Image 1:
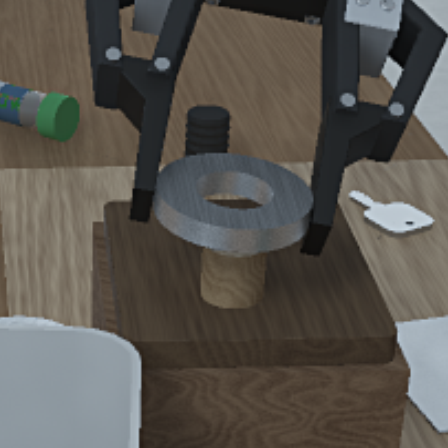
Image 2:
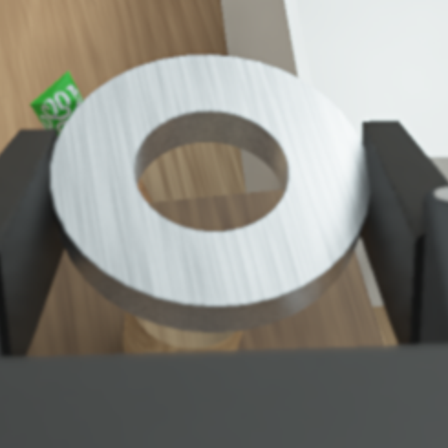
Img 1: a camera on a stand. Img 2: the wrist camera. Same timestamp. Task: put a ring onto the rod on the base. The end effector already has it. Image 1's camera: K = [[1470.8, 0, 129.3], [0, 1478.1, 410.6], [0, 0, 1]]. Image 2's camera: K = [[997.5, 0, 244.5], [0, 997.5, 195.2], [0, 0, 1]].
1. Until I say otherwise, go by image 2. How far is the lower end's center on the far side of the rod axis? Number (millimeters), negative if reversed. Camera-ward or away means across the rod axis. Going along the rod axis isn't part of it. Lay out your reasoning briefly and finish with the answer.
Image 2: lower end at (210, 199), rod at (190, 291)
Image 1: lower end at (231, 212), rod at (235, 242)
Let g be the gap along the axis, d the offset away from image 2's camera, and s the offset to the right in image 2
s ≈ 0.2 mm
In image 2 it looks 14.5 mm out along the axis: 0.48 g + 0.88 d = 14.5
In image 1 it looks 8.7 mm out along the axis: 0.9 g - 0.43 d + 0.08 s = 8.7
Solving: g = 13.9 mm, d = 8.9 mm
Answer: +8.9
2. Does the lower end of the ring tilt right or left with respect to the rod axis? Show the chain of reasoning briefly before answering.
Lower end at (210, 199)
10 mm back along its center line: (212, 158)
If it were straight, that would be at (217, 162)
The difference has a component of 5.4 px left
At about 6.81 px/mm, that's 5.4 / 6.81 = 0.8 mm
Its tail end leans asin(0.8 / 10) = 5° that way, so its lower end points right
Answer: right
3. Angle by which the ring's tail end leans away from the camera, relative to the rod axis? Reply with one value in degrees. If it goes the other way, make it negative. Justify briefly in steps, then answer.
Lower end at (210, 199)
10 mm back along its center line: (212, 158)
If it were straight, that would be at (217, 162)
The difference has a component of 2.7 px farther from the camera
At about 5.48 px/mm, that's 2.7 / 5.48 = 0.5 mm
Its tail end leans asin(0.5 / 10) = 3° that way, so its lower end points closer to the camera
Answer: +3
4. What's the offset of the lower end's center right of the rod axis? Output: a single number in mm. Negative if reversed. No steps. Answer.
+0.2
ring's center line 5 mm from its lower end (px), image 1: (233, 198)
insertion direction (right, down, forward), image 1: [-0.02, 0.84, 0.54]
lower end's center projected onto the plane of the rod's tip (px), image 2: (200, 245)
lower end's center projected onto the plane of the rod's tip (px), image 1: (228, 254)
